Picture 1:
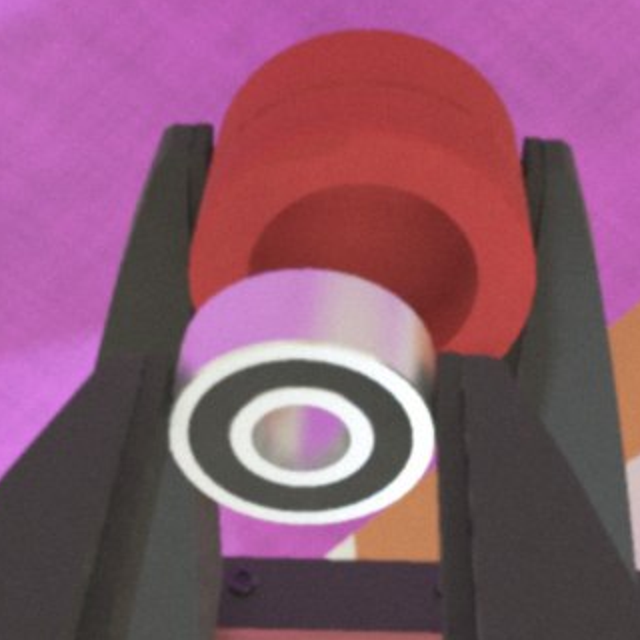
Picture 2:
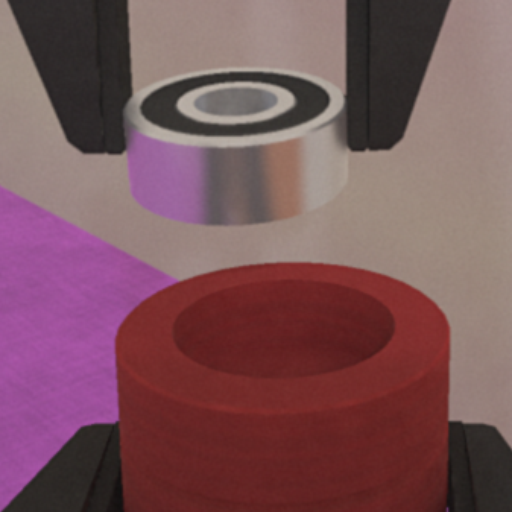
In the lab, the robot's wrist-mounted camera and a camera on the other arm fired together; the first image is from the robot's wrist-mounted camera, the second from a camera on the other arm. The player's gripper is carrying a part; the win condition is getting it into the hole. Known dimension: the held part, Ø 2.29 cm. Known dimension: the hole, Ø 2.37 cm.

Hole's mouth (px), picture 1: (363, 281)
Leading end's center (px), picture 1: (308, 363)
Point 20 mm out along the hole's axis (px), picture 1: (357, 422)
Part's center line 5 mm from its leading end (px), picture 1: (304, 406)
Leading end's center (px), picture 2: (239, 176)
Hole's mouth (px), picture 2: (284, 323)
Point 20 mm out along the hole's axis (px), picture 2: (281, 142)
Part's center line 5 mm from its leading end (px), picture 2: (237, 132)
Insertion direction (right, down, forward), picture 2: [0.00, 0.97, 0.23]
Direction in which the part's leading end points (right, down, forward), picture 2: [0.01, 0.94, 0.34]
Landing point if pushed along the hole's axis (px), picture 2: (243, 313)
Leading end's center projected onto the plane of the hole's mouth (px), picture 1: (318, 258)
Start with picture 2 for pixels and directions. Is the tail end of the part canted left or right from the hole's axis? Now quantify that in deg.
1.0° left
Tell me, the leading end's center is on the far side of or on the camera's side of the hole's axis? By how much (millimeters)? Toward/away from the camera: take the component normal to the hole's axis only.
3.1 mm to the far side
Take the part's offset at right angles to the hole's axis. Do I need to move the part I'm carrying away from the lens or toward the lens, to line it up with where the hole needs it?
I need to move it toward the lens.
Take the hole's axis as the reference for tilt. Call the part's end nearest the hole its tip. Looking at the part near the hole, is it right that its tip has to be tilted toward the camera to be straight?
Yes
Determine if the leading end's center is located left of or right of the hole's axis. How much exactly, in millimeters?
4.4 mm left
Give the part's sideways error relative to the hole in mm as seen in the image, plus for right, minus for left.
-4.4 mm
